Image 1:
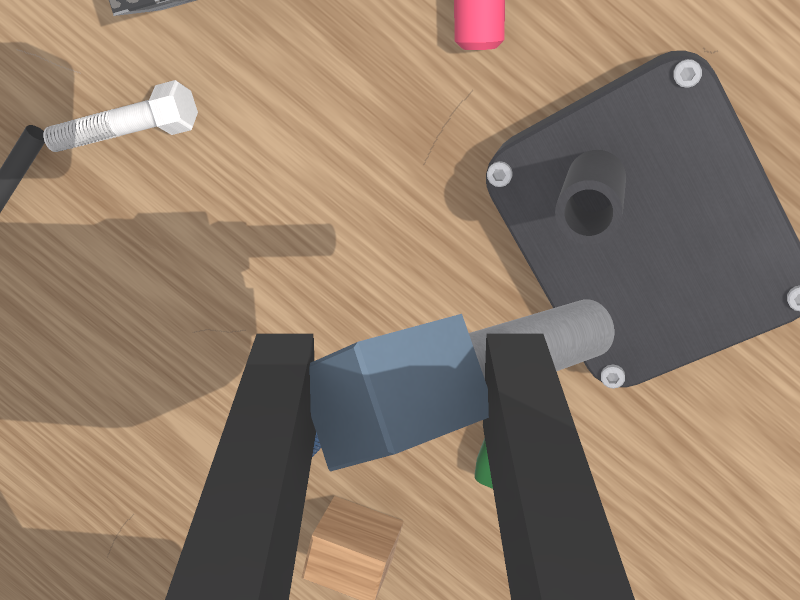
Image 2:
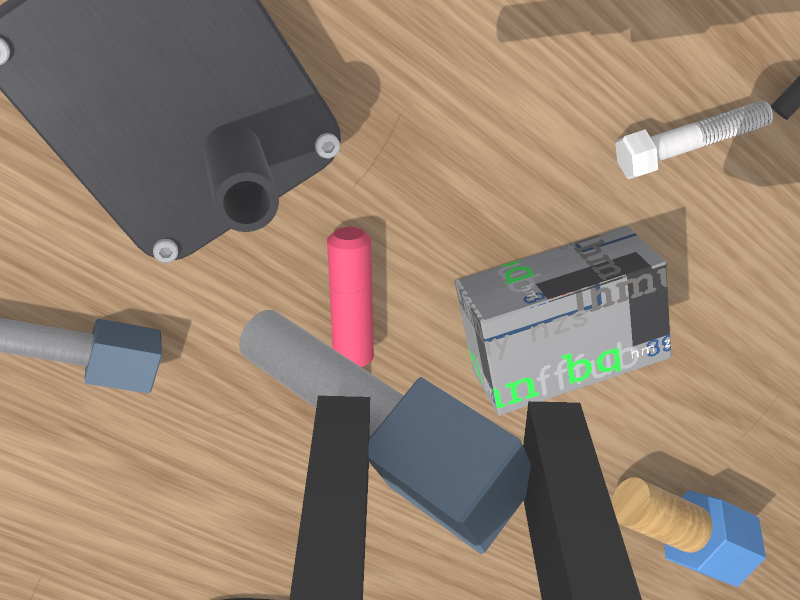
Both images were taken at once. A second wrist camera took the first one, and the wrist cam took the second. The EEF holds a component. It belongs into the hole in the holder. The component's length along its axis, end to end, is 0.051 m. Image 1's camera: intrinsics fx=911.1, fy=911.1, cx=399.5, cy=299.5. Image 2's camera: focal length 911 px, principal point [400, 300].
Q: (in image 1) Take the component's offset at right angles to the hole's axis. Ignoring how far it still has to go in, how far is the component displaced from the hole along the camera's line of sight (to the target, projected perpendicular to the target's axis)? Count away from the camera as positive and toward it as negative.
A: +2.0 mm
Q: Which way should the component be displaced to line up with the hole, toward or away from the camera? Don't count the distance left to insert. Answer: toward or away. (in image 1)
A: toward
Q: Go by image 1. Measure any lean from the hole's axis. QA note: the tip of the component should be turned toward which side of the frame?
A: Left
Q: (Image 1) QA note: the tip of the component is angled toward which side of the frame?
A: Right
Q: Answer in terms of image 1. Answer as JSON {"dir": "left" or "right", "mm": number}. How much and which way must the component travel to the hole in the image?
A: {"dir": "left", "mm": 4.0}
